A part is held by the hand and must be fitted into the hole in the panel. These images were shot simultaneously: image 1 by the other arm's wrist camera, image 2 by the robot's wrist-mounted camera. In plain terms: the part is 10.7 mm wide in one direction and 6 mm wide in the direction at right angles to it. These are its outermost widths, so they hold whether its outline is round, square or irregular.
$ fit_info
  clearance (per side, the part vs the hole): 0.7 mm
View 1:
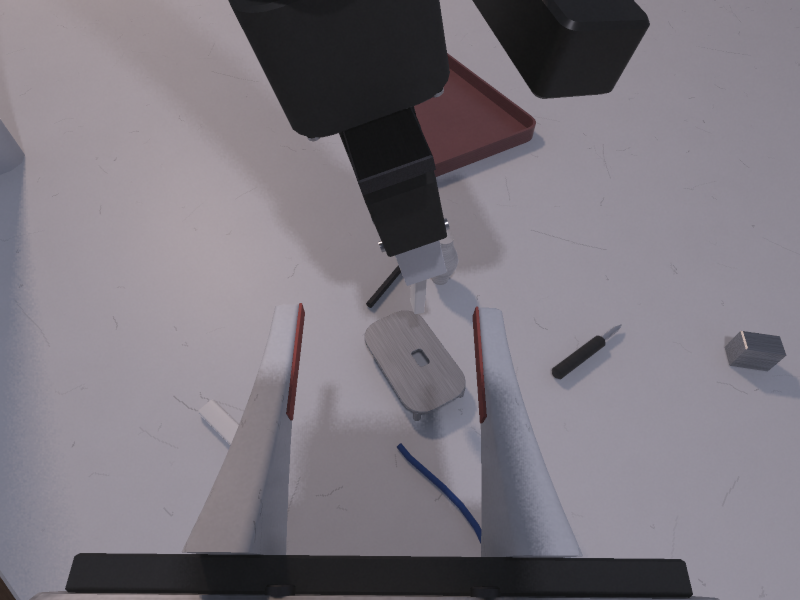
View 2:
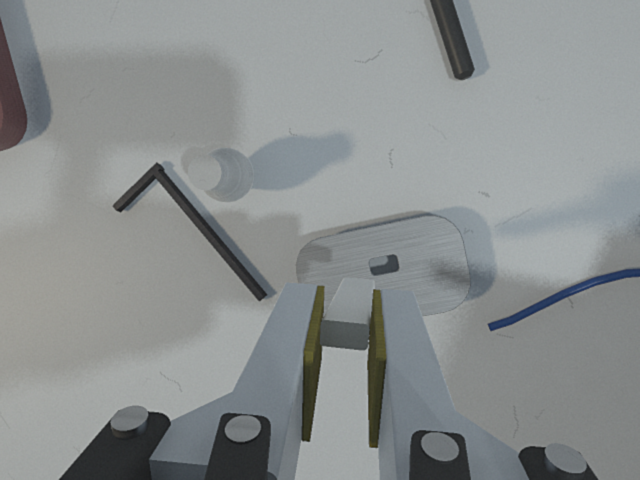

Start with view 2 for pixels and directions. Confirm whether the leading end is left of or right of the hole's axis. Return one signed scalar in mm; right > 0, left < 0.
-8.5
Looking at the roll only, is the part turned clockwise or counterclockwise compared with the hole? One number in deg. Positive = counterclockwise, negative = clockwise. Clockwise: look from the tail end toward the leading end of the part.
-15.9
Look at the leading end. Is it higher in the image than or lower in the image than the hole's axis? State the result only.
Lower
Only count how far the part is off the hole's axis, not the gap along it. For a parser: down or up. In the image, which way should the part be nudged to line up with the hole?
up
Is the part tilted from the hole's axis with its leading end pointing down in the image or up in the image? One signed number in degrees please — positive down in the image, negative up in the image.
0.4
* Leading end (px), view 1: [417, 306]
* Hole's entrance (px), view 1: [420, 357]
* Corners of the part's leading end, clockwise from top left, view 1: [409, 299], [419, 297], [424, 312], [414, 314]
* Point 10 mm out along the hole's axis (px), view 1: [421, 348]
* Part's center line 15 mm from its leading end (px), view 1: [418, 289]
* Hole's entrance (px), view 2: [384, 265]
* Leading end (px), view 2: [358, 287]
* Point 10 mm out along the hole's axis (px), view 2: [384, 269]
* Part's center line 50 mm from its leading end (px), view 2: [345, 331]
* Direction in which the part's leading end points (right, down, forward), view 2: [0.14, -0.09, 0.99]
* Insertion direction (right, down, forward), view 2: [0.15, -0.10, 0.98]
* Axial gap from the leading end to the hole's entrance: 42.6 mm
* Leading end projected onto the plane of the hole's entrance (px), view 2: [364, 266]
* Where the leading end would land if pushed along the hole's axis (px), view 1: [414, 346]
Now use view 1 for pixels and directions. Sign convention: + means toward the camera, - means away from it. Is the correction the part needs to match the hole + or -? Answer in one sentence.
The correction is +.
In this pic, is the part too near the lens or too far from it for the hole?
Too far
